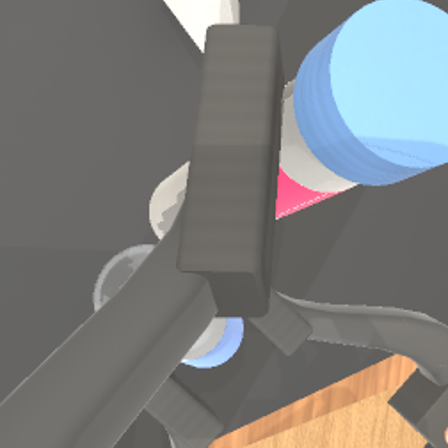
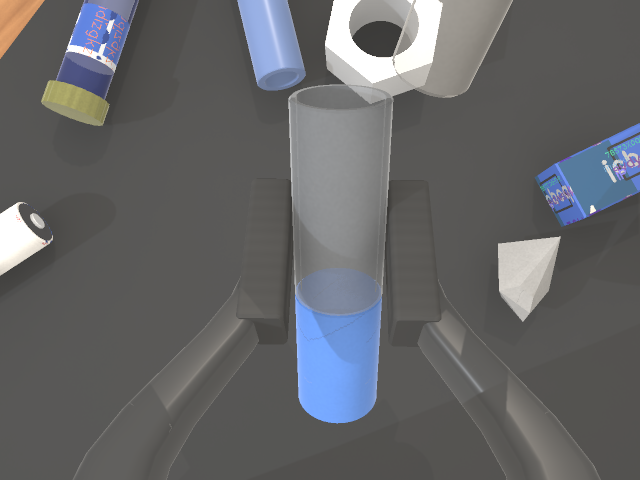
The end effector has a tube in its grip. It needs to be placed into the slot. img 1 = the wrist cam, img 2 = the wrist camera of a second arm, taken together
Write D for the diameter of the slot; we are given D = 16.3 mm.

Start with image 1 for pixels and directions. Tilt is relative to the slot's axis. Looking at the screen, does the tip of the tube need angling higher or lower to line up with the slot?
Lower

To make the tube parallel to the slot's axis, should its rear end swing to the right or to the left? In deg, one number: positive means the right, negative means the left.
-24

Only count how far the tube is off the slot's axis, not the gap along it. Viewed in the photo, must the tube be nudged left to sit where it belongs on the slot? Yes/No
Yes

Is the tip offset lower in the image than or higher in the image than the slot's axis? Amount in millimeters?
Higher, 14.8 mm

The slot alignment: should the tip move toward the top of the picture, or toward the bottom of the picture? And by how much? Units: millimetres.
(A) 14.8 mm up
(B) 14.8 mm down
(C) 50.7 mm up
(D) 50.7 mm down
B

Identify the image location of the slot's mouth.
[144, 295]

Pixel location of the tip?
[188, 212]

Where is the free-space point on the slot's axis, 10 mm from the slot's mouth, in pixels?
[132, 287]

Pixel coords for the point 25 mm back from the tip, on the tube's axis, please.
[226, 190]

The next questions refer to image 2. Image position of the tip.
[429, 75]

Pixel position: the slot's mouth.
[340, 96]

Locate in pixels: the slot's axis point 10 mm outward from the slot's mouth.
[341, 38]

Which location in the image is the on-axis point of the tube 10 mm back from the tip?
[451, 24]

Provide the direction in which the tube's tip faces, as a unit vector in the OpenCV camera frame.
[-0.23, 0.64, 0.73]

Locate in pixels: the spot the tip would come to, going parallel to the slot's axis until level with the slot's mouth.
[427, 91]

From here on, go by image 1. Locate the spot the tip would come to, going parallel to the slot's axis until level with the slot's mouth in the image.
[191, 216]
